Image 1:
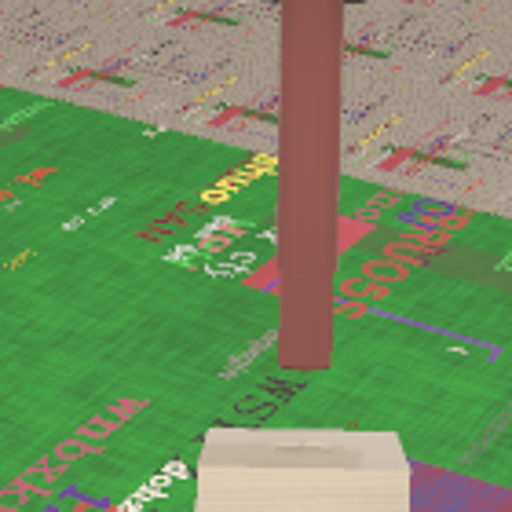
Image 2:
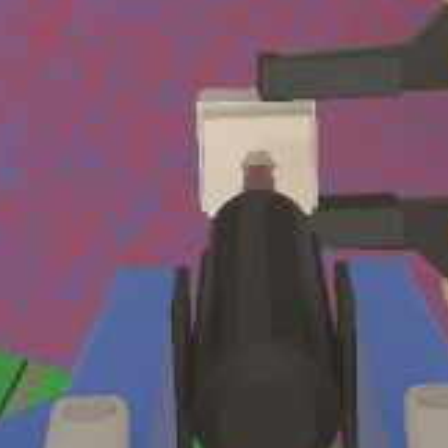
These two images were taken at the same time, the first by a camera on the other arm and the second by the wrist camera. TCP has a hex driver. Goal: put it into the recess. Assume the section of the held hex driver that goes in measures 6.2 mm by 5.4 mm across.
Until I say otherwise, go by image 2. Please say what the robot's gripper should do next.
It's lined up and straight, so guide it straight in.
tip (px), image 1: [304, 367]
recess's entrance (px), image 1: [303, 447]
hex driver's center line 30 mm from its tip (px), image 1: [310, 65]
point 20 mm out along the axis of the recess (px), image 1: [307, 252]
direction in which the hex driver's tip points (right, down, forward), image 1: [-0.02, 0.98, 0.18]
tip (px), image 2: [258, 177]
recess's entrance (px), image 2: [258, 166]
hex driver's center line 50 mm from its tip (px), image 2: [261, 259]
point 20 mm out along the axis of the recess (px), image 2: [259, 193]
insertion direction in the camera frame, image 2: [-0.02, -0.22, 0.98]
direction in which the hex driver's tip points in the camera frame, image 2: [-0.02, -0.22, 0.98]
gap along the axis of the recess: 8 mm
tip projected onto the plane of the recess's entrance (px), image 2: [258, 166]
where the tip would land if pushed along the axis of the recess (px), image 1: [303, 447]
